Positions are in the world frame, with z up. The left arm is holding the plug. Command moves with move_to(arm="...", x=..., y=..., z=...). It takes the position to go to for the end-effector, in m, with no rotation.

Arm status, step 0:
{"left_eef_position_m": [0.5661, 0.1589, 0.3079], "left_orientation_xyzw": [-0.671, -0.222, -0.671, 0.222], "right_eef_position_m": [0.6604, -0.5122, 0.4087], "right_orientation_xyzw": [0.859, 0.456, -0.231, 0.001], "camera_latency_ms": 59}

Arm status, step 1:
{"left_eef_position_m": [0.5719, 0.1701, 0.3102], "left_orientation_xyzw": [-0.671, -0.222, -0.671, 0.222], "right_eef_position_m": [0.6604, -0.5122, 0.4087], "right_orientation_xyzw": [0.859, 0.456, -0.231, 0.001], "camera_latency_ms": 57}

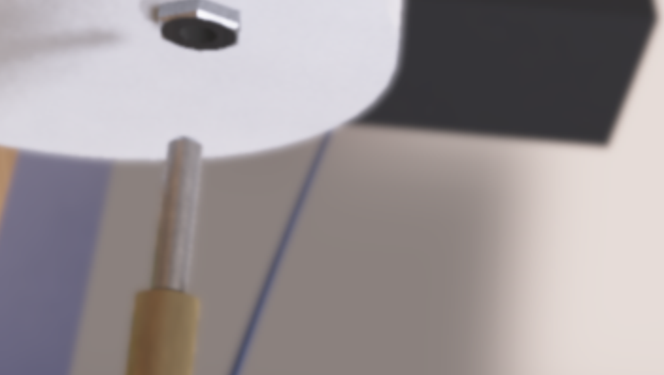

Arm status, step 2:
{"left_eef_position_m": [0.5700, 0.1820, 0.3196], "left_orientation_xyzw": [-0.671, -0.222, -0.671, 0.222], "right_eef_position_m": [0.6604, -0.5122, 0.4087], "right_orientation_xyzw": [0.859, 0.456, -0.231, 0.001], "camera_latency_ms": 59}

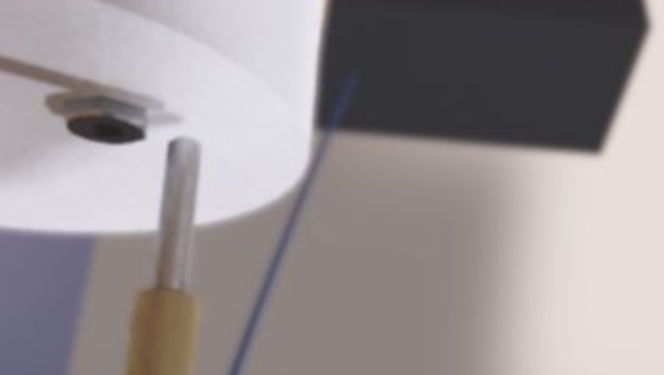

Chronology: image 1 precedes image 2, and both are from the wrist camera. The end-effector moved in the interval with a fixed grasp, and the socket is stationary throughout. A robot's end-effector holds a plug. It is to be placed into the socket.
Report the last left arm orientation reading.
[-0.671, -0.222, -0.671, 0.222]
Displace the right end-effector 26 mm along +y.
move_to(arm="right", x=0.6604, y=-0.4862, z=0.4087)
